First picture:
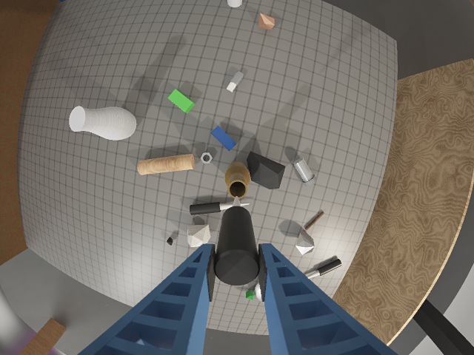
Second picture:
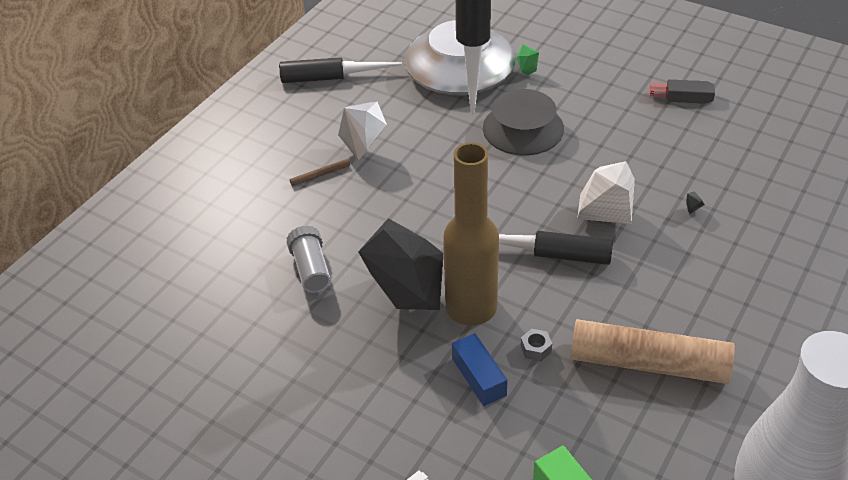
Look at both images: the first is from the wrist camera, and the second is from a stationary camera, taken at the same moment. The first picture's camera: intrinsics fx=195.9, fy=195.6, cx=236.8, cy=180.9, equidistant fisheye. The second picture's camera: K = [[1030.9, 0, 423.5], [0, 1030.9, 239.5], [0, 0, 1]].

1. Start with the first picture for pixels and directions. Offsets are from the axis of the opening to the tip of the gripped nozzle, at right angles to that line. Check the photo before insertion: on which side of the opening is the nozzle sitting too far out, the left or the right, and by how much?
The left, 1.2 mm
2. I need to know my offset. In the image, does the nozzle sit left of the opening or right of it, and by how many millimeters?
Left of it, 1.2 mm
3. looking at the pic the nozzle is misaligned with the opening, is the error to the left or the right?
to the left
